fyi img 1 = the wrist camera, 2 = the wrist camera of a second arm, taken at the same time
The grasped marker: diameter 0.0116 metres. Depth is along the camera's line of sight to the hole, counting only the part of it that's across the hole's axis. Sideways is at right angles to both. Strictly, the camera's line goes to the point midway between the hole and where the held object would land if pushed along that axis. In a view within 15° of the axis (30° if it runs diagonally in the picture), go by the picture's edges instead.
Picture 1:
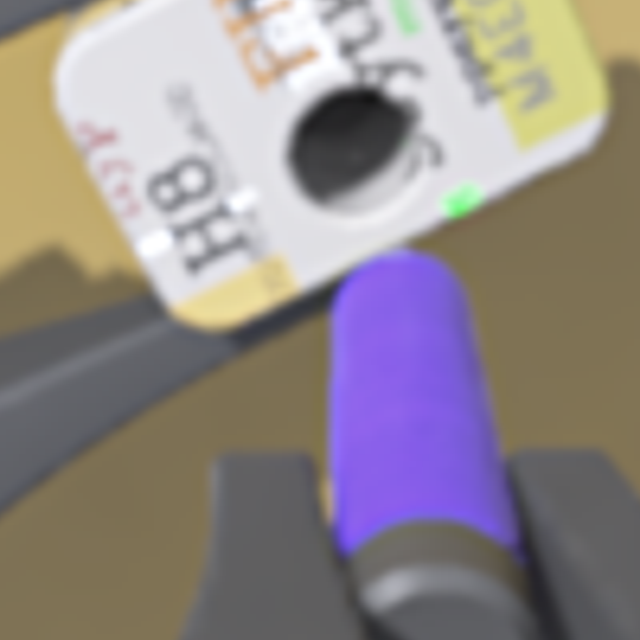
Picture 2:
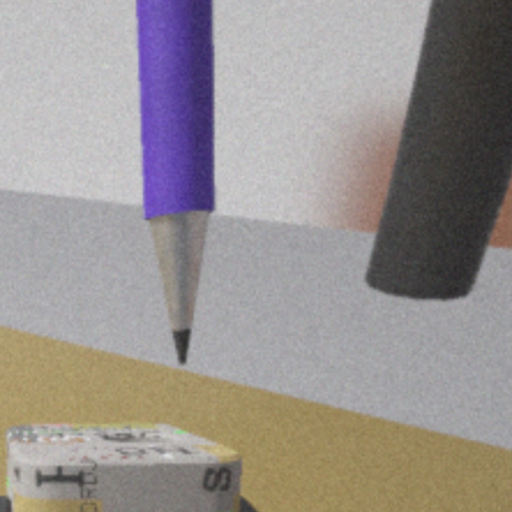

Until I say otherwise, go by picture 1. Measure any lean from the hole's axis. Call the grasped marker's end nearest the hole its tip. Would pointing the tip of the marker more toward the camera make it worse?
No
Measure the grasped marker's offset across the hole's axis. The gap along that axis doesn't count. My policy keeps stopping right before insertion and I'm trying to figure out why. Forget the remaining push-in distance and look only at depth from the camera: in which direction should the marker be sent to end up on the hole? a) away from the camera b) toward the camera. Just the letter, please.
b
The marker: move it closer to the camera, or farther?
Closer
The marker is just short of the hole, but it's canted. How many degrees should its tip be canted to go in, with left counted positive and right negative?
+4.1°
